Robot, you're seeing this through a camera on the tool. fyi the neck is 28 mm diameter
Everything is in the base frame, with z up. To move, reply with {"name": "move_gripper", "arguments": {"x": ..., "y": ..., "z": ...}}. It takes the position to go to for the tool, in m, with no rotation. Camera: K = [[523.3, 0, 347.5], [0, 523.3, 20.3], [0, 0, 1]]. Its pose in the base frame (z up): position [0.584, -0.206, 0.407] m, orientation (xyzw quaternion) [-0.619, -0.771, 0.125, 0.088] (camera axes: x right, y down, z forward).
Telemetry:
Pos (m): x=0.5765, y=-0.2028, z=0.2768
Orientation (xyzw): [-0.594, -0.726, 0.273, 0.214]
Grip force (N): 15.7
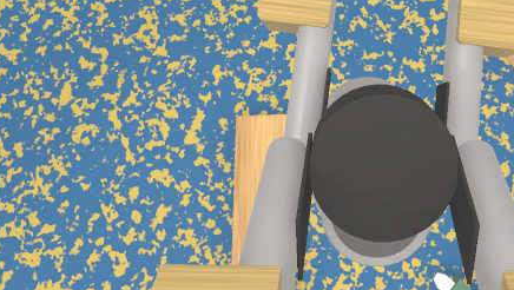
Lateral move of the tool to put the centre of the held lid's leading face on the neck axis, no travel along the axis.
{"name": "move_gripper", "arguments": {"x": 0.5915, "y": -0.1999, "z": 0.2712}}

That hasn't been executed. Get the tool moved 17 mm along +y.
{"name": "move_gripper", "arguments": {"x": 0.5765, "y": -0.1858, "z": 0.2768}}

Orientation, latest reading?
[-0.594, -0.726, 0.273, 0.214]
